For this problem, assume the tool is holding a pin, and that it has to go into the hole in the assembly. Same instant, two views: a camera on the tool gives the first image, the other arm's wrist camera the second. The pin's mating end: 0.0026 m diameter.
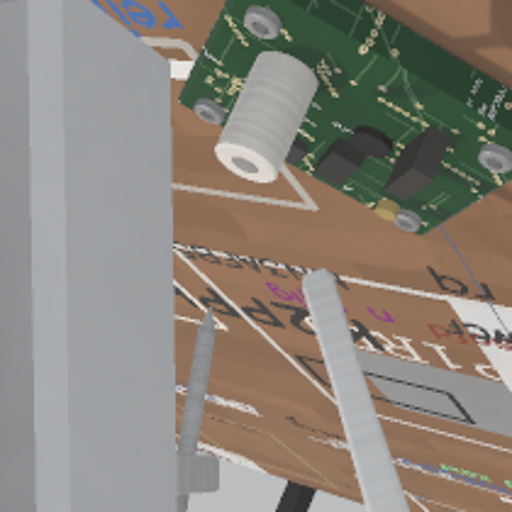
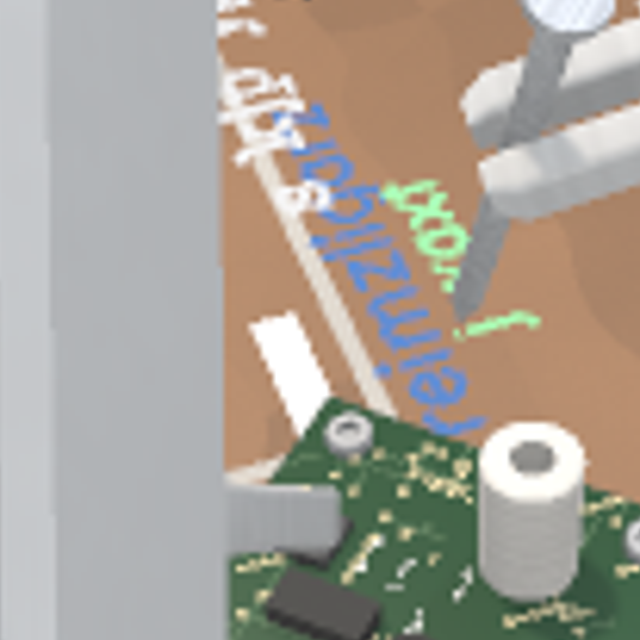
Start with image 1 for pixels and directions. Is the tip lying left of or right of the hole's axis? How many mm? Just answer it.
right, 4.0 mm
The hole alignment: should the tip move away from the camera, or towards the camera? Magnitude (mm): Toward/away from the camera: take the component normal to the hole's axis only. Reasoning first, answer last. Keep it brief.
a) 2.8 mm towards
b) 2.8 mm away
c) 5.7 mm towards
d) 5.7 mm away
Image 1: tip at (210, 307), hole at (244, 165)
Image 2: tip at (459, 320), hole at (532, 458)
Let g be the gap along the axis, d the offset away from image 1's camera, and s the offset to the right in image 1
s ≈ 4.0 mm
In image 1 it looks 20.4 mm out along the axis: 0.93 g + 0.38 d = 20.4
In image 2 it looks -6.6 mm across the axis (right is positive): -0.96 d - 0.28 s = -6.6
Solving: g = 19.6 mm, d = 5.7 mm
=> c
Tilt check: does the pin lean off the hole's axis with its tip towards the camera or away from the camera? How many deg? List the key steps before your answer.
If it were straight, the pin would be seen about 75° from end-on
It's seen about 61° from end-on
Its rear end leans 75 - 61 = 14° towards the camera, so its tip points away from the camera
=> away, 14°
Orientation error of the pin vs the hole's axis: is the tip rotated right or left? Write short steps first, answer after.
Tip at (210, 307)
30 mm back along its center line: (179, 497)
If it were straight, that would be at (127, 492)
The difference has a component of 47.6 px right
At about 7.11 px/mm, that's 47.6 / 7.11 = 6.7 mm
Its rear end leans asin(6.7 / 30) = 13° that way, so its tip points left
=> left
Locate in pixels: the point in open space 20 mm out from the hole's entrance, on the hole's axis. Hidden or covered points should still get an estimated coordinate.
(189, 287)
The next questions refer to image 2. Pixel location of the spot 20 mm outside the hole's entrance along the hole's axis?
(539, 301)
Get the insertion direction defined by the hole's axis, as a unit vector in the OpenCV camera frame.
[0.04, 0.62, 0.78]
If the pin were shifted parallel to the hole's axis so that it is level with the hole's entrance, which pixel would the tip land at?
(460, 474)
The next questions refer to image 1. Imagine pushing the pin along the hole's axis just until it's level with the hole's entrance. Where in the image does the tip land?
(263, 190)
